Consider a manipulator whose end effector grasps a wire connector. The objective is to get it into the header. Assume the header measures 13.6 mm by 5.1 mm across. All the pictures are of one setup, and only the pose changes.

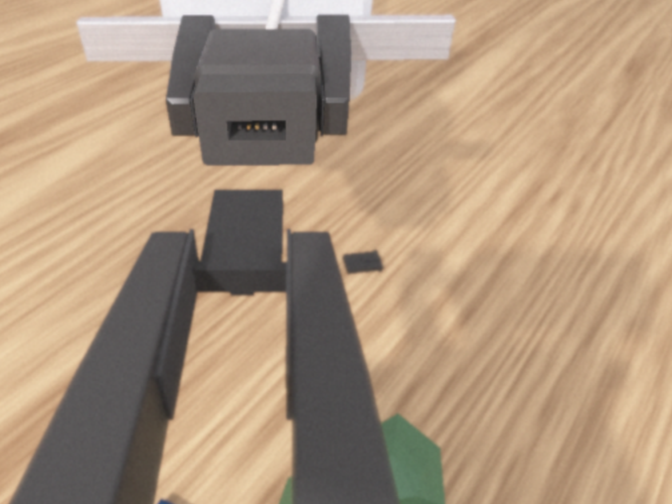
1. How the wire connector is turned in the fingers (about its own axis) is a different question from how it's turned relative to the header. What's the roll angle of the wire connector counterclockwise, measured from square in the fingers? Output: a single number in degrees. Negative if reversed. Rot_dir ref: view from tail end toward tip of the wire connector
0
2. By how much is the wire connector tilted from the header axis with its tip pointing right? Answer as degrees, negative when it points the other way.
0
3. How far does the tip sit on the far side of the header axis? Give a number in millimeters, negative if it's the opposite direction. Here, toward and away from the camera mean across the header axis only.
0.0
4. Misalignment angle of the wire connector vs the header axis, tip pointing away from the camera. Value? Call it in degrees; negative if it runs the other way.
0

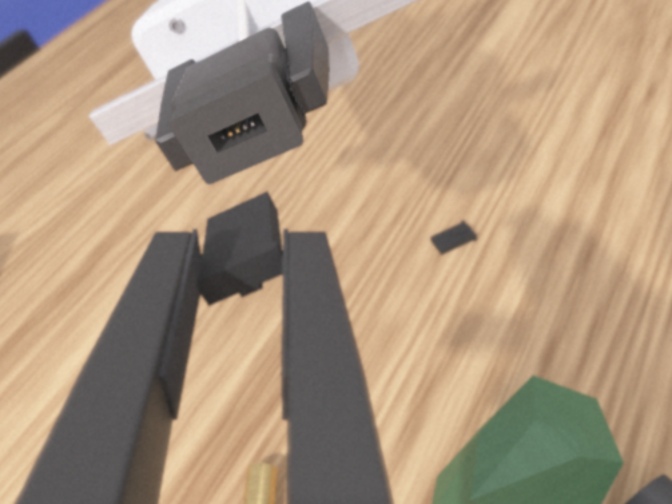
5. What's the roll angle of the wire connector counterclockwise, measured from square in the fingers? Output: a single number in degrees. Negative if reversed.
+24
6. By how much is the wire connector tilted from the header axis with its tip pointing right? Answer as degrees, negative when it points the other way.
-2
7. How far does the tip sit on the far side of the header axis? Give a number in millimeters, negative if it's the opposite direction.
+3.0
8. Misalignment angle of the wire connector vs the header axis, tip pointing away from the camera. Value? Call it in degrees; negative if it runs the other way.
+7

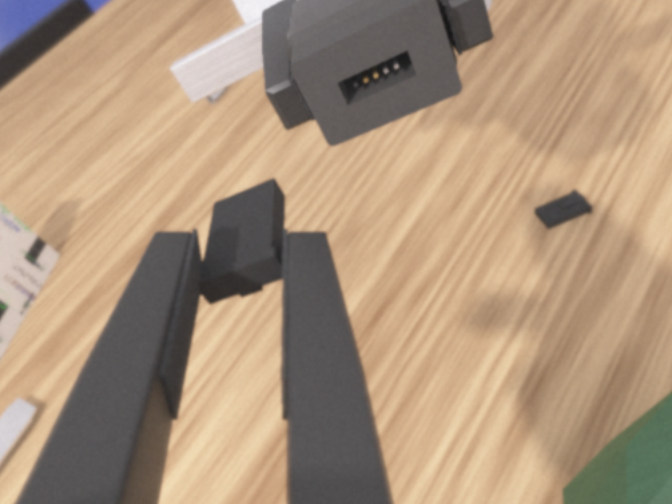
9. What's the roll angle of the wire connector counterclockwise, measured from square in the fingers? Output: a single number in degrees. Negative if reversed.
+26
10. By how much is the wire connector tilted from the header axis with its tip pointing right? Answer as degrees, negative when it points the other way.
-3
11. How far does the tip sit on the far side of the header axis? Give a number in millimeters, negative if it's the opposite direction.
+18.8
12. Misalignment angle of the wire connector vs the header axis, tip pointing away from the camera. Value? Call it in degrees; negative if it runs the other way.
-1

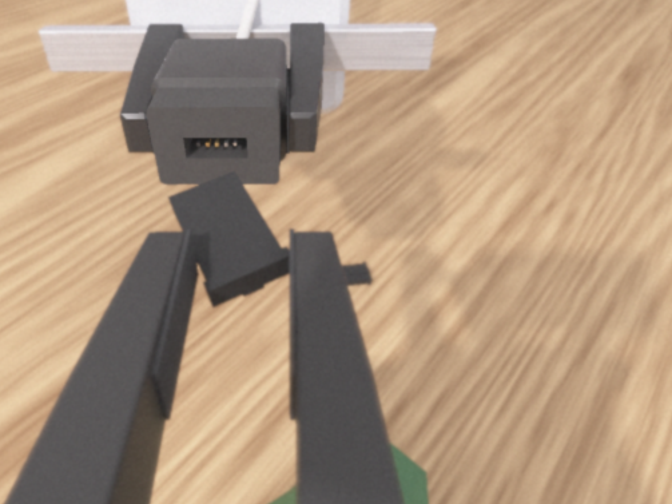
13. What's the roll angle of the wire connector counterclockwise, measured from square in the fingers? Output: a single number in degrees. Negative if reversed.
+4
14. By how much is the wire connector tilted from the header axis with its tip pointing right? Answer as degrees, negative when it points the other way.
-28
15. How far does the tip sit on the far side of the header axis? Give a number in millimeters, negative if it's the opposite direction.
-1.7
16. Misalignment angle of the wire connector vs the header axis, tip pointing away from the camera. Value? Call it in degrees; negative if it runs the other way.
-3

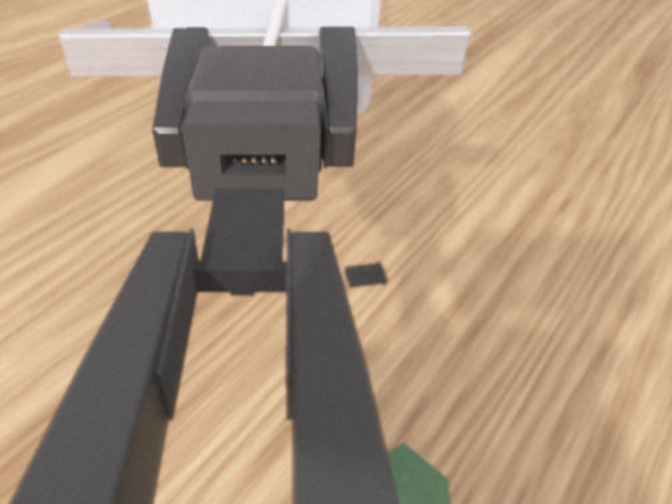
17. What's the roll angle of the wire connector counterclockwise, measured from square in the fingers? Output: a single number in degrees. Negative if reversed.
0
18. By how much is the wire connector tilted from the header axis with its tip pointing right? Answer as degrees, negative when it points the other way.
+1
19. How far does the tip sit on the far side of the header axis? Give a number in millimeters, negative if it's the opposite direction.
0.0
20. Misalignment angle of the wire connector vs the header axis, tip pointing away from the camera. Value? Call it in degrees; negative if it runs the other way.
0

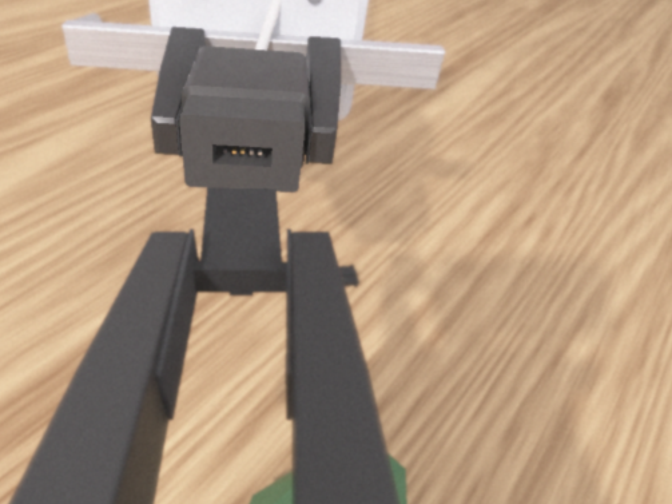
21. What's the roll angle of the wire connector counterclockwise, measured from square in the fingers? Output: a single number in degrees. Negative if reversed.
-4
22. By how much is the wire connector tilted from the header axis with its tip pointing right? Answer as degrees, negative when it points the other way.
-4
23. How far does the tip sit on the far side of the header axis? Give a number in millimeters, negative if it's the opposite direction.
-4.1
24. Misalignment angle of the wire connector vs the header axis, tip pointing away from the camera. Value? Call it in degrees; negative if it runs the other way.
0

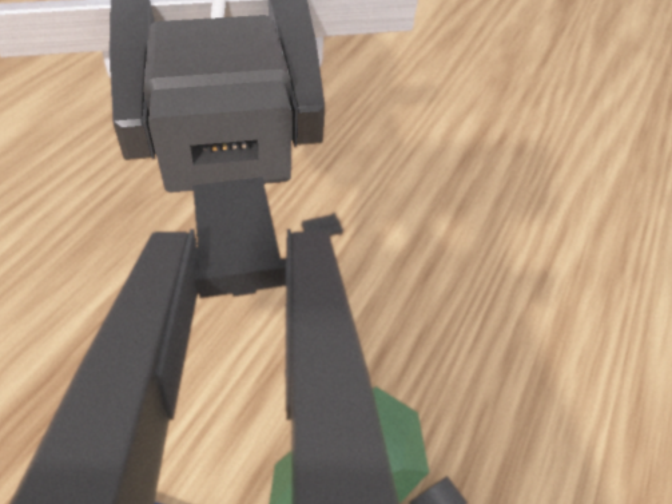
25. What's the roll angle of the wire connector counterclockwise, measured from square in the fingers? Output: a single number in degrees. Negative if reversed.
-1
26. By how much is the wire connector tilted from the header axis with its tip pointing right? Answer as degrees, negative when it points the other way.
-2
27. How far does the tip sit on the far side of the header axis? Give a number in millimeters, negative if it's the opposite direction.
0.0
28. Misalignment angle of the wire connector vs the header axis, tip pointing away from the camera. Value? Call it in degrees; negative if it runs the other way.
0

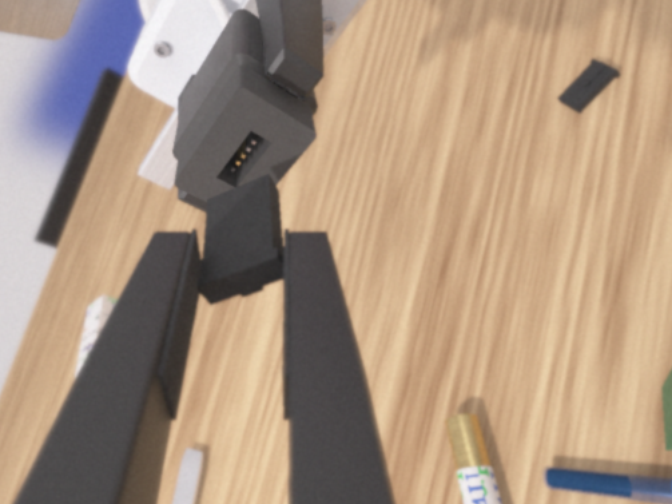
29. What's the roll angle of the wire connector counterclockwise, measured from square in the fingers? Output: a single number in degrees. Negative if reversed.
+24
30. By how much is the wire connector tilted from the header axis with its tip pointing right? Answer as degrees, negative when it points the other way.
0
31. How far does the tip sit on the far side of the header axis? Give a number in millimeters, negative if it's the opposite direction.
-0.1
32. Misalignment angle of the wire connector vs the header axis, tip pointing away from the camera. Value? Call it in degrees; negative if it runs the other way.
0
